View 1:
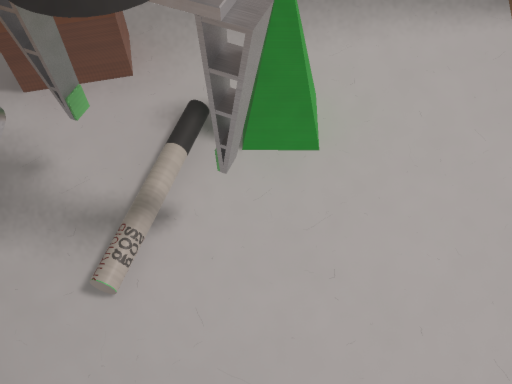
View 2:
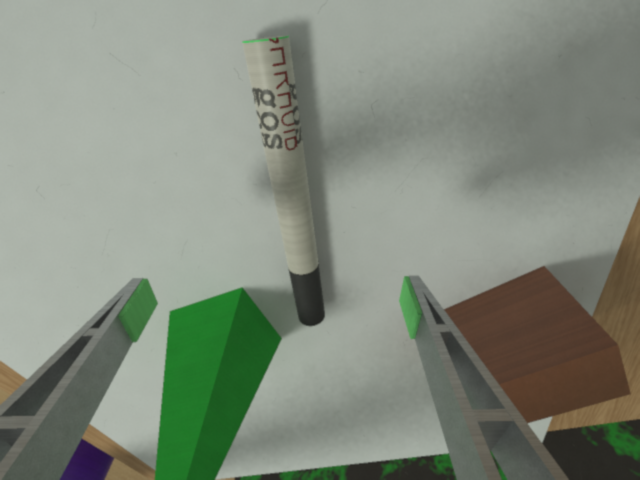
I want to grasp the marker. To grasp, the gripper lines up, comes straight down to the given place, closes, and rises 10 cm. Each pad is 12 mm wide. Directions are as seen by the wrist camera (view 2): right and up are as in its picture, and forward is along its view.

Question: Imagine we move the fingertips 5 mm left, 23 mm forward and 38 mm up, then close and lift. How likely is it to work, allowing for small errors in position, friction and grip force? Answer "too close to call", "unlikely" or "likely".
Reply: unlikely

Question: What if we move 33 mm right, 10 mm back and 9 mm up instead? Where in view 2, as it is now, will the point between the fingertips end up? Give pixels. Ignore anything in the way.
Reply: [376, 265]

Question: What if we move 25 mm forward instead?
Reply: [285, 280]
